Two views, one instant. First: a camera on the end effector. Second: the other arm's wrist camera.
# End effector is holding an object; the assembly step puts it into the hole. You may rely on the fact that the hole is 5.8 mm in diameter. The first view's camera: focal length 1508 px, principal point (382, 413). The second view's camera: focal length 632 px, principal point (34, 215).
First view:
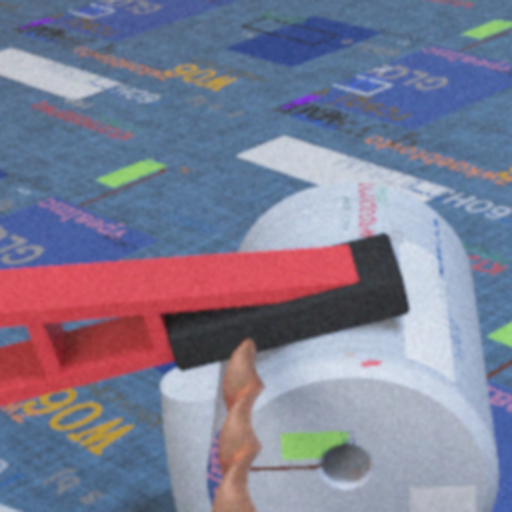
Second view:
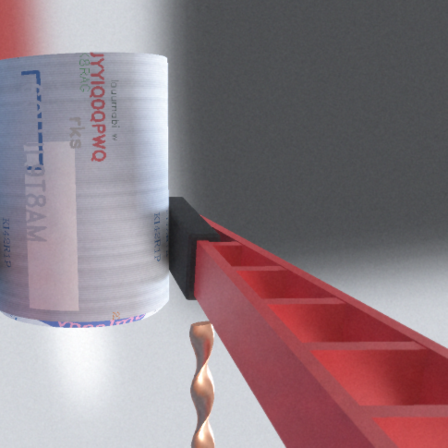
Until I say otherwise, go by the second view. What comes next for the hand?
Shift the object 19.8 mm left and 3.9 mm farther from the camera. Then guide it straight in.
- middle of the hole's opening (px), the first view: (345, 466)
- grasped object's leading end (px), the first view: (246, 356)
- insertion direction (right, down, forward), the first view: [-0.02, -0.57, 0.82]
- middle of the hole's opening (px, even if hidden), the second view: (97, 302)
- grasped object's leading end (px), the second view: (201, 323)
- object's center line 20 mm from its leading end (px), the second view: (202, 423)
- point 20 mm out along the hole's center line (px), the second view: (99, 399)
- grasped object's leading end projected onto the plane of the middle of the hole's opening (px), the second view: (201, 309)
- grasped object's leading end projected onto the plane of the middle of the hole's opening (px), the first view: (247, 343)
